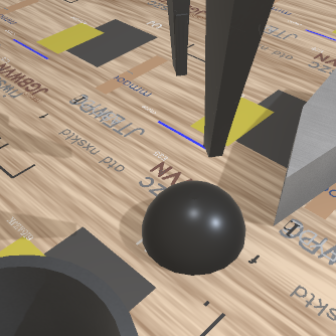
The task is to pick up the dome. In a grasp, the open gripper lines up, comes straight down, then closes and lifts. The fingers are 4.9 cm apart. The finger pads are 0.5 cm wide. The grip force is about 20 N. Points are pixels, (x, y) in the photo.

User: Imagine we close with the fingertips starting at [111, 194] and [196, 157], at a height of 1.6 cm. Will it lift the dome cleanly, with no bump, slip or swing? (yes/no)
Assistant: no
